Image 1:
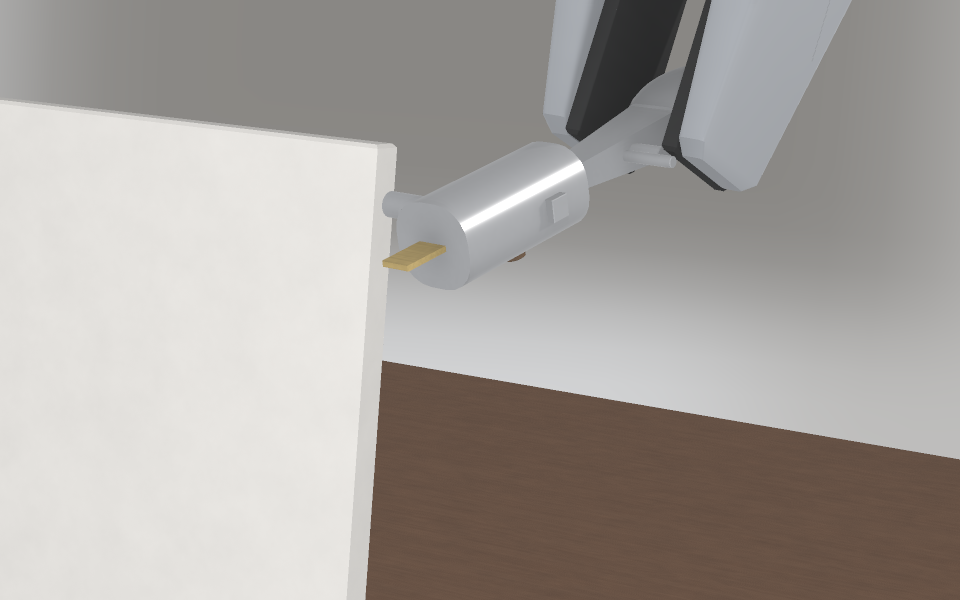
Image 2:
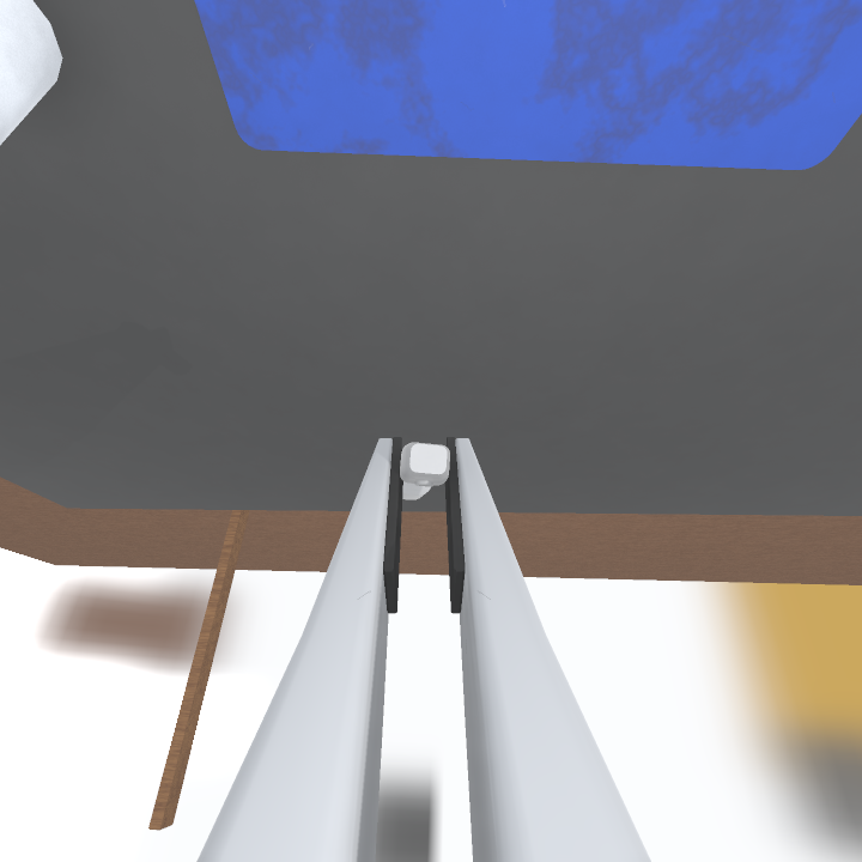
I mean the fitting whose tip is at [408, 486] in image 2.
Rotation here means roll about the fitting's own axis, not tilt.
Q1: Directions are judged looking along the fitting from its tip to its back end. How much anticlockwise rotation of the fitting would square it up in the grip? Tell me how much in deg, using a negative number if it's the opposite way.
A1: -4.6

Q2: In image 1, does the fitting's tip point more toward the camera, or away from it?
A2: Toward

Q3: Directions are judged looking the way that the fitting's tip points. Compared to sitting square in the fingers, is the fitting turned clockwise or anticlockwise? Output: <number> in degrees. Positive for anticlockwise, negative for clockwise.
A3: -4.6
